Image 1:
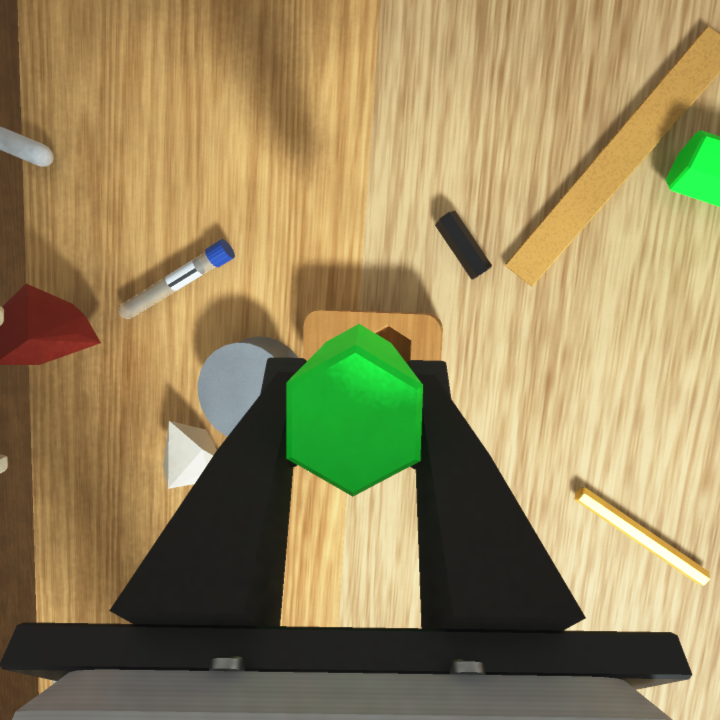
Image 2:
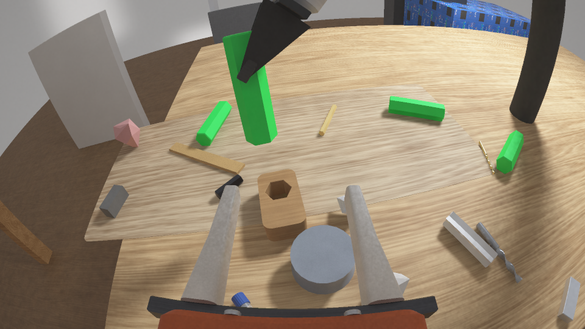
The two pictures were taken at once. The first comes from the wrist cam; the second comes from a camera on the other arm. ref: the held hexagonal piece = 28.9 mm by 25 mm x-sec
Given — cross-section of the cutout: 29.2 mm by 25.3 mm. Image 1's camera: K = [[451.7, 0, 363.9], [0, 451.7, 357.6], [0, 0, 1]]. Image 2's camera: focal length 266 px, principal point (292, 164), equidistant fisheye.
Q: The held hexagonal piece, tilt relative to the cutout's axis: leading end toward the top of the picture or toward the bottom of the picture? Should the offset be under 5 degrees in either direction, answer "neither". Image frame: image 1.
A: neither

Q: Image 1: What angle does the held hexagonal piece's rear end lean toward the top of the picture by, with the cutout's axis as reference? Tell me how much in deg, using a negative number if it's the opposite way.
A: 1

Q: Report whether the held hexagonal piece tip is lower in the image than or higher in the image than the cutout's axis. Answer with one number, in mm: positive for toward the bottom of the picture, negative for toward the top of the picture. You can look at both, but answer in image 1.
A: -5.0

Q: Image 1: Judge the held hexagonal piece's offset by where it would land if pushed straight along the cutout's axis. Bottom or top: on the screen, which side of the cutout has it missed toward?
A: top

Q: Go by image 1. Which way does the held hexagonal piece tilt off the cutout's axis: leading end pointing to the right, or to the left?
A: Left

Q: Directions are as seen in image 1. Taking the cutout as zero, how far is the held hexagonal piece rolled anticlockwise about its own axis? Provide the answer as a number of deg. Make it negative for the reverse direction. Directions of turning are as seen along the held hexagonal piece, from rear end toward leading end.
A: 1
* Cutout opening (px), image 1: (387, 352)
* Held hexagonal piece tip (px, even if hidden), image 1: (358, 360)
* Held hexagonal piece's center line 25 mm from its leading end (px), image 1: (357, 369)
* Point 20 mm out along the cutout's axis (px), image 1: (380, 357)
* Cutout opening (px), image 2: (278, 189)
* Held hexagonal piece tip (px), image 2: (262, 138)
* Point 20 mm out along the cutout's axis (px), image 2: (275, 176)
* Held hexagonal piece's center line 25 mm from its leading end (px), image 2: (256, 112)
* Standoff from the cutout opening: 70.9 mm
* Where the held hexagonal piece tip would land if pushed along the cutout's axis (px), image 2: (273, 190)
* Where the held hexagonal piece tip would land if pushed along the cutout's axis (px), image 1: (387, 343)

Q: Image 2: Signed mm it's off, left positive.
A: 5.0 mm

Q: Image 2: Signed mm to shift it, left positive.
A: -5.0 mm
